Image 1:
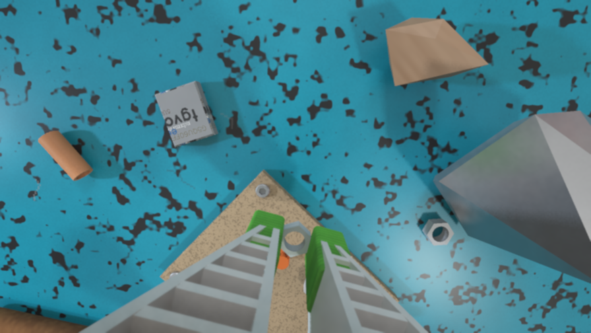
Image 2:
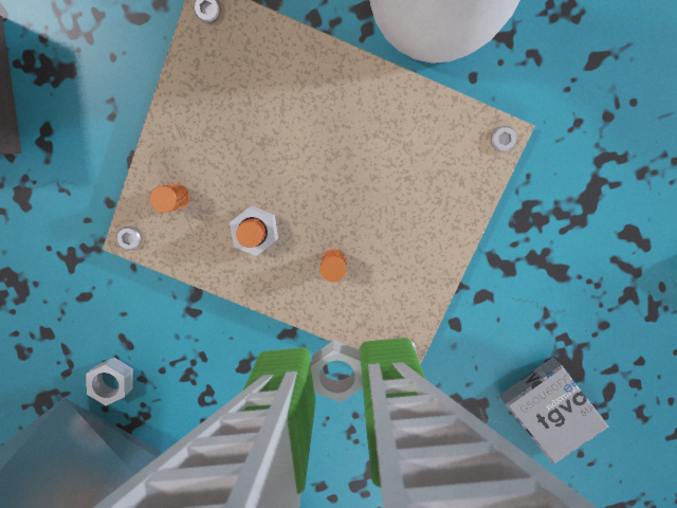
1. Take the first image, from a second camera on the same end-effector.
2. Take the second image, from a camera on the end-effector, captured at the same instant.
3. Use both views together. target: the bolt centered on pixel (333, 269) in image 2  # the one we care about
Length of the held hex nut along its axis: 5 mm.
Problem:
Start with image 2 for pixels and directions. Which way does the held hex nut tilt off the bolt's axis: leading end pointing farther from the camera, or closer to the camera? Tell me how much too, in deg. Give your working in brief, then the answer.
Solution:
If it were straight, the held hex nut would be seen about 23° from end-on
It's seen about 26° from end-on
Its back end leans 26 - 23 = 3° farther from the camera, so its leading end points closer to the camera
Answer: Closer, 3 degrees

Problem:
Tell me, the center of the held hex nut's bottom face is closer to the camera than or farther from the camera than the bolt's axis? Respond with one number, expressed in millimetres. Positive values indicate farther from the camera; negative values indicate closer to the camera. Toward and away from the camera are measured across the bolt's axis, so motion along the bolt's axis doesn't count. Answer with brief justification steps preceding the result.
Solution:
Image 2: leading end at (337, 364), bolt at (333, 269)
Image 1: leading end at (294, 235), bolt at (281, 262)
Let g be the gap along the axis, d the offset away from image 2's camera, and s the offset to the right in image 2
s ≈ 2.3 mm
In image 2 it looks 19.1 mm out along the axis: 0.22 g + 0.98 d - 0.05 s = 19.1
In image 1 it looks -9.2 mm out along the axis: 0.49 g - 0.83 d - 0.28 s = -9.2
Solving: g = 11.4 mm, d = 17.0 mm
Answer: 17.0

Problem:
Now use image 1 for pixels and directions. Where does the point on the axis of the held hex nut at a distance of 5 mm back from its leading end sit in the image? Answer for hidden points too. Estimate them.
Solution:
(294, 241)

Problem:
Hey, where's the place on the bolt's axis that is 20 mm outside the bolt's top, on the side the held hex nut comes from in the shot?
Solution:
(277, 294)

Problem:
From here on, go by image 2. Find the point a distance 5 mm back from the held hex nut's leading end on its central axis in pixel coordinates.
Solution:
(337, 376)

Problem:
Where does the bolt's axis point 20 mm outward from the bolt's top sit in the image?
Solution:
(330, 293)

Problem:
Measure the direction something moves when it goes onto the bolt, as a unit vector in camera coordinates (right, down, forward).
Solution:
[0.01, -0.18, 0.98]

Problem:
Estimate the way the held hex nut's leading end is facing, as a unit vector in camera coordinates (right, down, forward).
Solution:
[0.02, -0.23, 0.97]

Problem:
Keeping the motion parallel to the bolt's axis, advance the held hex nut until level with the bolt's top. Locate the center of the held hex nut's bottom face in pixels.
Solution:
(338, 344)

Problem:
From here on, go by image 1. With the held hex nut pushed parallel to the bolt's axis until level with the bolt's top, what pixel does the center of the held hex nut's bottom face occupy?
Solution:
(295, 223)
